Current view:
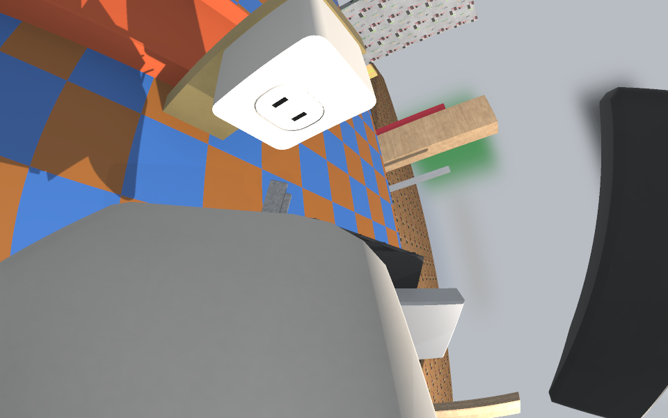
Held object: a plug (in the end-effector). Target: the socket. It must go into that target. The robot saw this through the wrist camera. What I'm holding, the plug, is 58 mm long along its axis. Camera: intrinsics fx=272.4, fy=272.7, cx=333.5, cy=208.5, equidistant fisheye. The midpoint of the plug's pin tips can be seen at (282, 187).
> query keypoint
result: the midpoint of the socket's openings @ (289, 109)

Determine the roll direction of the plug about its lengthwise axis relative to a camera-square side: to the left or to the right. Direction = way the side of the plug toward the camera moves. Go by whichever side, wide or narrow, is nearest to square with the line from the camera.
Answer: left
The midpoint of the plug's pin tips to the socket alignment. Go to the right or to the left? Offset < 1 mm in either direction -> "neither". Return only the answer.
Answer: right
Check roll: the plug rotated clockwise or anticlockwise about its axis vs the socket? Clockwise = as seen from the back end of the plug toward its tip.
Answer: clockwise
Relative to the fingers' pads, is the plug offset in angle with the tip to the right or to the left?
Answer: right
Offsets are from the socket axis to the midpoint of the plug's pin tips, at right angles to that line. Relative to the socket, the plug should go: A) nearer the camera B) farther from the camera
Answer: A
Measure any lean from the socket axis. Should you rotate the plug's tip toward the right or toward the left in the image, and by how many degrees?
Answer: Toward the left, 18.8°
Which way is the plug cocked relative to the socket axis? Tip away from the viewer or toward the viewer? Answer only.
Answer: toward
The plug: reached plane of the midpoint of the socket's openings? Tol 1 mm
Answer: no
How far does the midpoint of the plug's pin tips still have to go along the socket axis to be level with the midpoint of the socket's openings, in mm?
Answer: 33.6 mm
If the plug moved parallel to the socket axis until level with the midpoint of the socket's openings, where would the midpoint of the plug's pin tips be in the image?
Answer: (279, 118)
